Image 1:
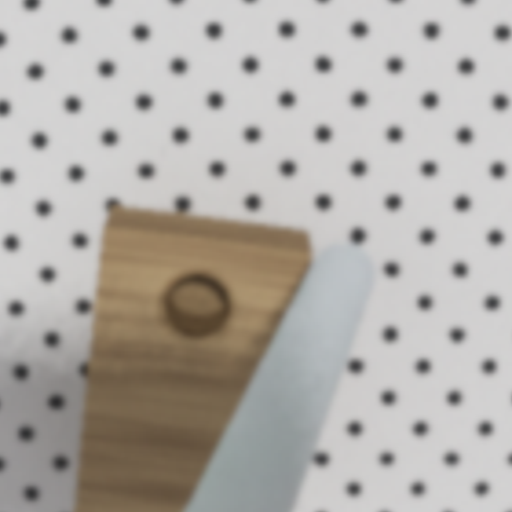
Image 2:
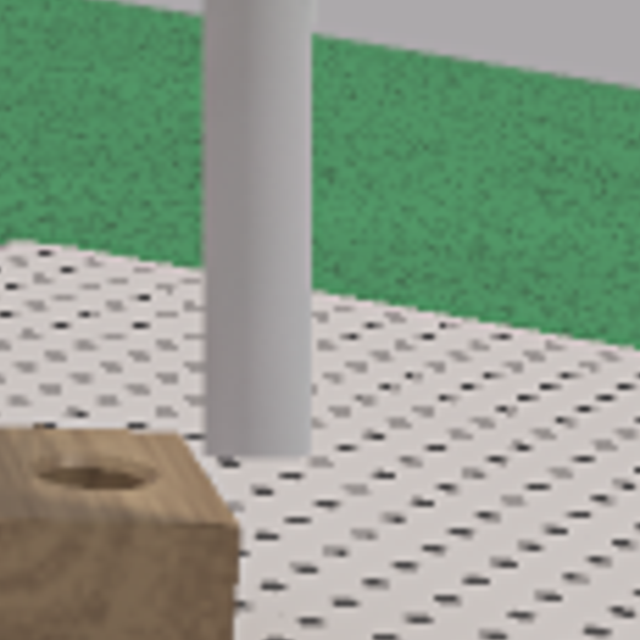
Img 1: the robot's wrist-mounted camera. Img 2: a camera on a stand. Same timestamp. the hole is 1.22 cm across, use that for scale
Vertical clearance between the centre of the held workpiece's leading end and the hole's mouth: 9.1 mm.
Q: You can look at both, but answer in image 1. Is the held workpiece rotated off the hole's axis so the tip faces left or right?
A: right

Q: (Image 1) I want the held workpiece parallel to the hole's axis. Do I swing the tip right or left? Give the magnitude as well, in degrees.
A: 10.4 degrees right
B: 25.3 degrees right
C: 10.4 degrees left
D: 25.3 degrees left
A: C

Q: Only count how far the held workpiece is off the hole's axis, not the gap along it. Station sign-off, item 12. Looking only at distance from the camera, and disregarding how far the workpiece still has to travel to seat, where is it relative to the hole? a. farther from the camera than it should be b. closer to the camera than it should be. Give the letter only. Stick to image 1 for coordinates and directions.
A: b

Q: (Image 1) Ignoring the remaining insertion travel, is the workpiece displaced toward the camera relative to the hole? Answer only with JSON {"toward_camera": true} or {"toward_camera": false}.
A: {"toward_camera": true}
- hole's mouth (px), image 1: (197, 308)
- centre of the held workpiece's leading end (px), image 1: (344, 273)
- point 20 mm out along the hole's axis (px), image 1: (193, 342)
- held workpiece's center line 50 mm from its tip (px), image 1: (302, 370)
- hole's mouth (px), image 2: (93, 471)
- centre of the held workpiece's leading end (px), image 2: (256, 454)
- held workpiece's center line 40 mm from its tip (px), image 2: (257, 57)
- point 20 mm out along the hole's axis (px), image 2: (105, 292)
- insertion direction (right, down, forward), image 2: [-0.09, 0.94, 0.33]
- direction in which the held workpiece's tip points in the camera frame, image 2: [0.00, 0.99, 0.17]
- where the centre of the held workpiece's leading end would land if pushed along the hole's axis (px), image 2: (249, 539)
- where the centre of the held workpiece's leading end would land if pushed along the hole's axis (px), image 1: (340, 260)
